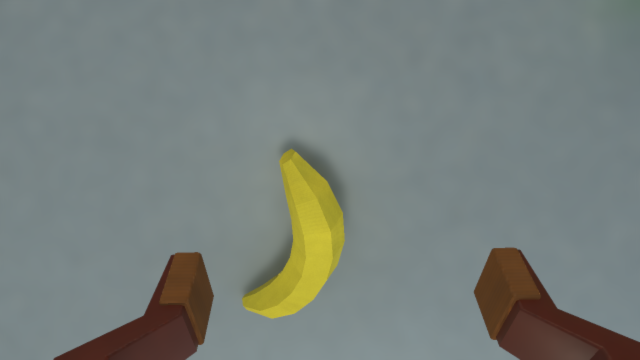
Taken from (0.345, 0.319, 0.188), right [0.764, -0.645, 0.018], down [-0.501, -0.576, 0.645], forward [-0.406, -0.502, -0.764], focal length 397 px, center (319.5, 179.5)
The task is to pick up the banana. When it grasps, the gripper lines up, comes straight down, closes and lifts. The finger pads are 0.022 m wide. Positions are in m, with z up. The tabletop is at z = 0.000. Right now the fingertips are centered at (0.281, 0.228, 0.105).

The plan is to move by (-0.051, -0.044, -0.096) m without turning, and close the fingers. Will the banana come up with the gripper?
Yes.
